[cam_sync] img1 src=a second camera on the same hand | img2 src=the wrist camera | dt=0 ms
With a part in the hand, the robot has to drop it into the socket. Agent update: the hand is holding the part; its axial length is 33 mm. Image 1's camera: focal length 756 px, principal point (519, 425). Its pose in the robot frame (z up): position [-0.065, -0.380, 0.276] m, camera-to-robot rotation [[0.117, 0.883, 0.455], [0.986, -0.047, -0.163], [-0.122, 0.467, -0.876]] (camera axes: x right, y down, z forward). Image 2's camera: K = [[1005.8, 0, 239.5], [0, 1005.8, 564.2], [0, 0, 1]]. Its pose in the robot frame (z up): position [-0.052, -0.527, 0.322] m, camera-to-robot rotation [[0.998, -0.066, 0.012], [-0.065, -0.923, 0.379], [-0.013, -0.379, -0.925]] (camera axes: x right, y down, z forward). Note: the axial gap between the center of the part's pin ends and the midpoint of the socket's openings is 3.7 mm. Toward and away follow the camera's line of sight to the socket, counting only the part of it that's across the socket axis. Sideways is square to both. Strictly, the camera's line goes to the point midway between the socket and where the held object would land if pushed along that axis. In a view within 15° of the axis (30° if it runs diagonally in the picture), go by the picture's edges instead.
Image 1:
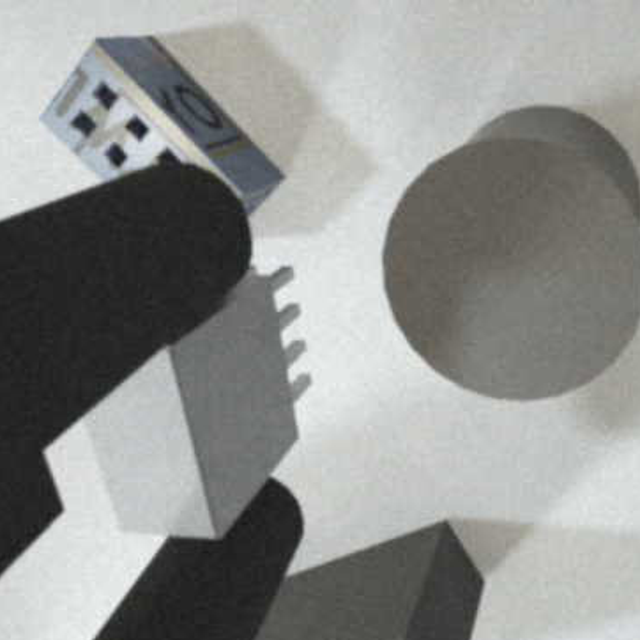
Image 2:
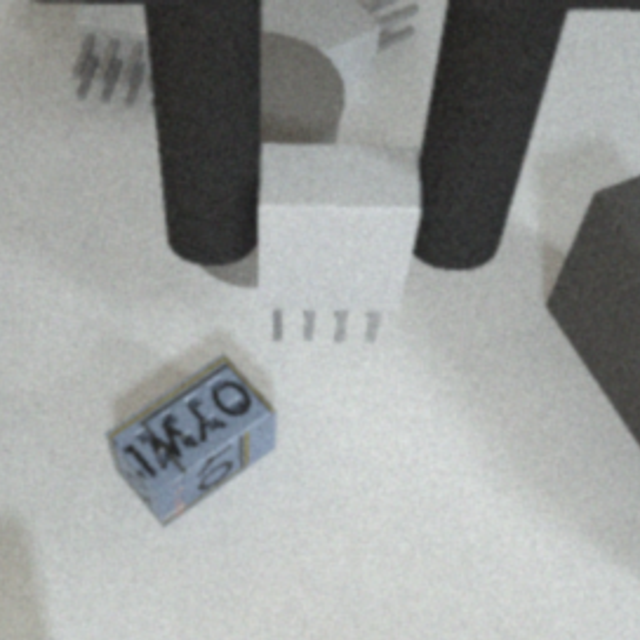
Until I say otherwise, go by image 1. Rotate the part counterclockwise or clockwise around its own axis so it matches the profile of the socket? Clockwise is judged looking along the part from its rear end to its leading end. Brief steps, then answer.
Across its leading end, its midline runs from (269, 265) to (289, 382)
Matched to the socket, that would run from (232, 279) to (324, 370)
So it's rolled about 41° clockwise
=> Counterclockwise

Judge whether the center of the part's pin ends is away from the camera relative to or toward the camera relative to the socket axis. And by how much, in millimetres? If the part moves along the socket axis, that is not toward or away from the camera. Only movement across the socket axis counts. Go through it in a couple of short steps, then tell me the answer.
Image 1: leading end at (279, 326), socket at (142, 157)
Image 2: leading end at (323, 325), socket at (191, 420)
Let g be the gap along the axis, d the offset away from image 1's camera, and s the offset downward in image 1
s ≈ 26.2 mm
In image 1 it looks -7.3 mm out along the axis: 0.55 g + 0.82 d - 0.17 s = -7.3
In image 2 it looks 13.1 mm out along the axis: 0.51 g - 0.82 d + 0.25 s = 13.1
Solving: g = 3.5 mm, d = -5.8 mm
=> 5.8 mm toward
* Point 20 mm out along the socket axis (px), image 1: (37, 187)
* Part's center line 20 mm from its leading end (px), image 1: (208, 389)
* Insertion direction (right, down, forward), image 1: [0.12, -0.47, 0.88]
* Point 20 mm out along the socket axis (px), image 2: (183, 349)
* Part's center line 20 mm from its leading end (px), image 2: (332, 242)
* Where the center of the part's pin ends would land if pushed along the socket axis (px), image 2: (322, 338)
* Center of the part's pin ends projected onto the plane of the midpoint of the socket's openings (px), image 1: (290, 317)
